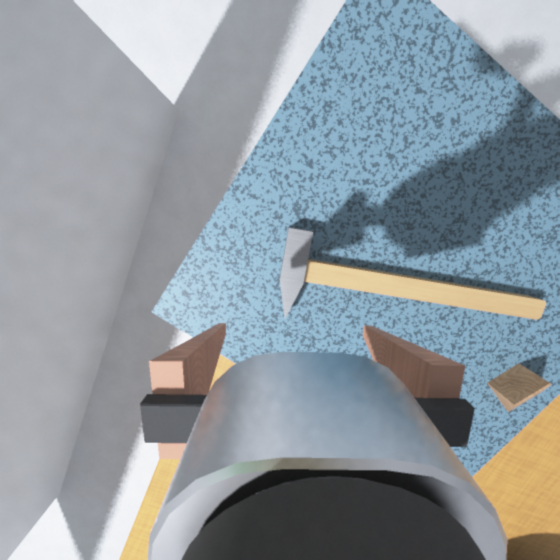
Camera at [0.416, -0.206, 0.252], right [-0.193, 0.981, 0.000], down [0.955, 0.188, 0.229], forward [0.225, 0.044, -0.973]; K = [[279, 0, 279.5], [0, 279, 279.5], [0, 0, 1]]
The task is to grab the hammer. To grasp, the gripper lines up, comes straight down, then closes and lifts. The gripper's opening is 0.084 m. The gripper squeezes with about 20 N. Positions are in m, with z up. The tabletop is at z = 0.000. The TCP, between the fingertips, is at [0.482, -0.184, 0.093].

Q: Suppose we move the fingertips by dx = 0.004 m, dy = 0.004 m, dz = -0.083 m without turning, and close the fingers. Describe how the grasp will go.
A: It's held firmly, and lifts cleanly.

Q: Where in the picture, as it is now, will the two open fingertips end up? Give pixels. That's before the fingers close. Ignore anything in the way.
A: [247, 297] and [339, 298]

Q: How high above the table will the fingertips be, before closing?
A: 0.010 m

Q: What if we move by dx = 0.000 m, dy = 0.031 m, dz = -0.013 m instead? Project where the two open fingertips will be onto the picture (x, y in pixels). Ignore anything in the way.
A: [276, 329] and [403, 330]

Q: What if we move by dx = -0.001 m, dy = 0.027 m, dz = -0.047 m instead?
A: [271, 309] and [379, 311]

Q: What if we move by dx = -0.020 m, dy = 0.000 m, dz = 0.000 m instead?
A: [230, 297] and [372, 299]

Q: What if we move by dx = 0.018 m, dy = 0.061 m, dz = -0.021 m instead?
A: [312, 356] and [430, 357]
